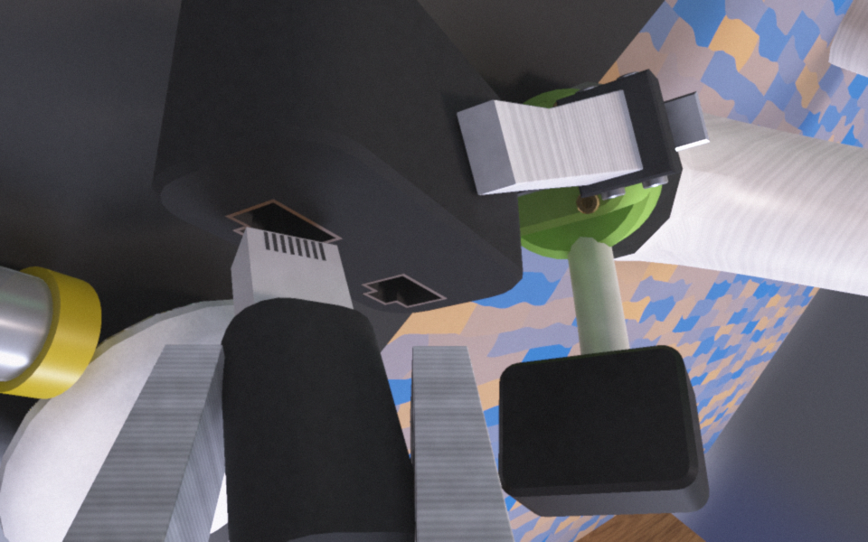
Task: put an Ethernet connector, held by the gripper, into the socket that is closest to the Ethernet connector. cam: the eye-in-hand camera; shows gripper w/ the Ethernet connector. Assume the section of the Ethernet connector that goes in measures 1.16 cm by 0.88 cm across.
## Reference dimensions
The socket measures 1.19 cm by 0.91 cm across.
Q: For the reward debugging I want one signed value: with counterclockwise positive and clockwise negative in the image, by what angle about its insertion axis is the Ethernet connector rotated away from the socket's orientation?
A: 29°

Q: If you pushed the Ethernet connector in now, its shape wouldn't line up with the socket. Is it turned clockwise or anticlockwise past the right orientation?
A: It's turned anticlockwise past it.

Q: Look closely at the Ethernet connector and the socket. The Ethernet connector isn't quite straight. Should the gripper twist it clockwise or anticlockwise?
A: clockwise

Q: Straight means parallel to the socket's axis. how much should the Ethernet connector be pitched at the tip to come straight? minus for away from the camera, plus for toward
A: +28°

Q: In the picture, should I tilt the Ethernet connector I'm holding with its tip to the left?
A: No

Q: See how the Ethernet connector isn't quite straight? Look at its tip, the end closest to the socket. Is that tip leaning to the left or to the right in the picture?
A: Left
